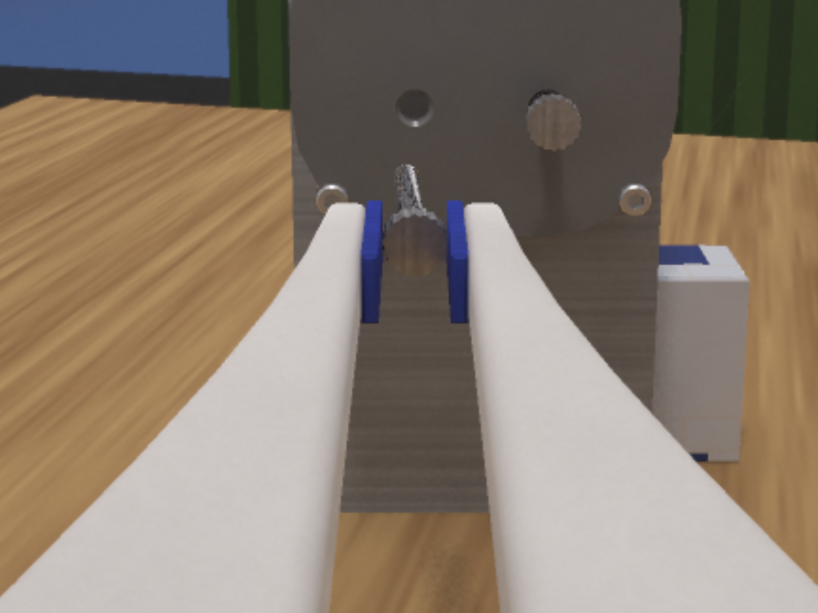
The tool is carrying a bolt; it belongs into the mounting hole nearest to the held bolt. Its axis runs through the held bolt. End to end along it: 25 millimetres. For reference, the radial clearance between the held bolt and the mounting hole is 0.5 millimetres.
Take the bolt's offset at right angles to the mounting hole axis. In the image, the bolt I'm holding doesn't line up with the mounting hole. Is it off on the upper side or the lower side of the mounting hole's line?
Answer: lower
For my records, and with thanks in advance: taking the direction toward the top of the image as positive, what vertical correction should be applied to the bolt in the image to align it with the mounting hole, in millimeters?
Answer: +5 mm
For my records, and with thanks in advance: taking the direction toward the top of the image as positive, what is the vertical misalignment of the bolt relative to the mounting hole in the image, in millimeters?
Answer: -5 mm
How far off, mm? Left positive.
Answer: 1 mm
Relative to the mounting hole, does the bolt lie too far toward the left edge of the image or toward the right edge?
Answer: It lies too far toward the left edge.
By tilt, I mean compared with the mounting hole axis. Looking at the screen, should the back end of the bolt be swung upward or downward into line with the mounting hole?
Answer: upward
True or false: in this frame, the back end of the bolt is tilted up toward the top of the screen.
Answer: False
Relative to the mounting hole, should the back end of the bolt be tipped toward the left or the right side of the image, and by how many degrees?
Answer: Toward the left side, 3 degrees
